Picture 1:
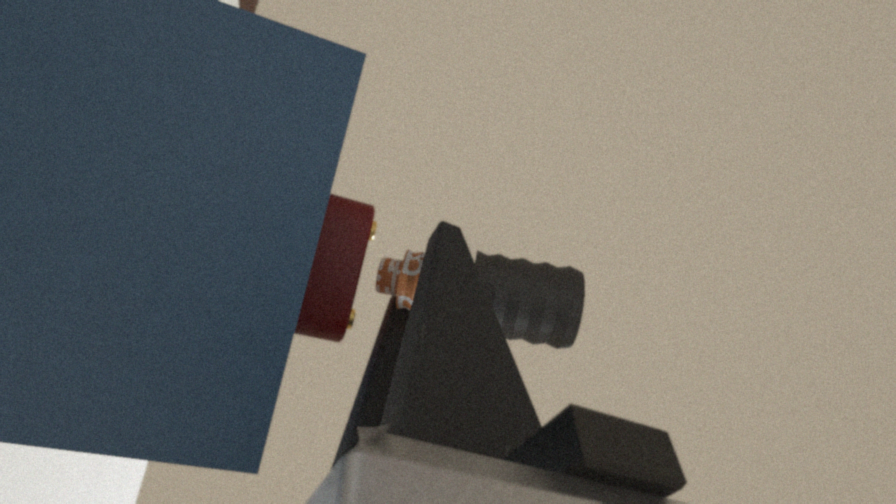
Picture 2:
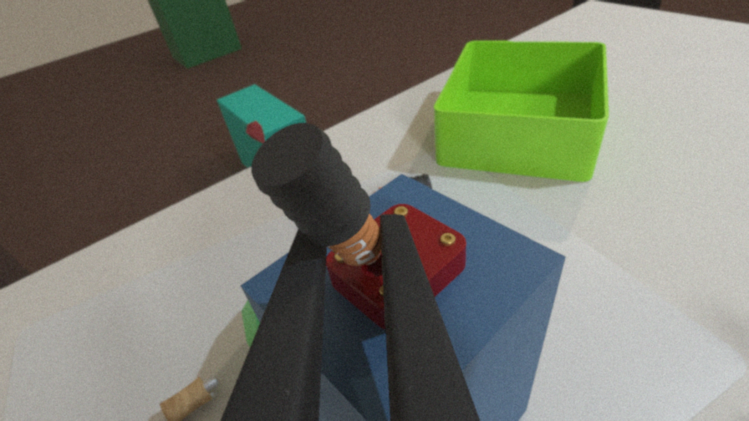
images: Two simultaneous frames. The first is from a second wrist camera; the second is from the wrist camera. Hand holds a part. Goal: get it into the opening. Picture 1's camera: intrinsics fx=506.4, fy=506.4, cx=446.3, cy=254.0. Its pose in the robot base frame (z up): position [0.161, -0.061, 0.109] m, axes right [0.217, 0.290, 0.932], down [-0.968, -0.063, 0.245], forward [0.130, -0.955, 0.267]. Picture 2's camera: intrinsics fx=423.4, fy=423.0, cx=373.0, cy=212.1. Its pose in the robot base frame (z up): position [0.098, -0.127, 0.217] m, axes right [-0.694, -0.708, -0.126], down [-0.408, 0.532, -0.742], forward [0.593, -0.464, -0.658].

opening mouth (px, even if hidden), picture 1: [355, 273]
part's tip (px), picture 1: [380, 274]
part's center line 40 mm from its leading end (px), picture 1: [553, 305]
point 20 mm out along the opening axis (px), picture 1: [437, 293]
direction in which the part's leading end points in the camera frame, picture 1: [-0.98, -0.17, 0.06]
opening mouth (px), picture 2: [375, 265]
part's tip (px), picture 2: [368, 252]
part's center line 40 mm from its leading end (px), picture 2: [297, 167]
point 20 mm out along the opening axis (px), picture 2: [365, 215]
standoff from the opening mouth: 5.4 mm
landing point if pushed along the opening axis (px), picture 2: [370, 264]
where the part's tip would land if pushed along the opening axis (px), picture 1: [357, 269]
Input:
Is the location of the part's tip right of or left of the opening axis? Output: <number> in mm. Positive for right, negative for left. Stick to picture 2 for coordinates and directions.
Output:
-1.2
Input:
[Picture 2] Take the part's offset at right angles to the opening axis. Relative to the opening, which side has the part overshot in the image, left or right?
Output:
Left
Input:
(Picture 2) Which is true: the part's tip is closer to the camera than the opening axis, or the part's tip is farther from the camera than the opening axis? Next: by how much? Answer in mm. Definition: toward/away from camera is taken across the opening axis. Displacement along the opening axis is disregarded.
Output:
farther, 0.5 mm
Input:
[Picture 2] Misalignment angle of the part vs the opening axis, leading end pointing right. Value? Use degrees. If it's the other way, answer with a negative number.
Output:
+16.8
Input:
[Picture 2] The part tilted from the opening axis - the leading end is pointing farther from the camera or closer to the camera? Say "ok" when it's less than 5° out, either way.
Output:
farther
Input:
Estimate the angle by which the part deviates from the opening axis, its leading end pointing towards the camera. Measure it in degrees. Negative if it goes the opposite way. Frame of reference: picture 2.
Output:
-9.7
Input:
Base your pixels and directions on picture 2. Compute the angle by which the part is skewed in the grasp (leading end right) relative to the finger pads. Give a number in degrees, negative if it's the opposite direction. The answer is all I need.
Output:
+22.2
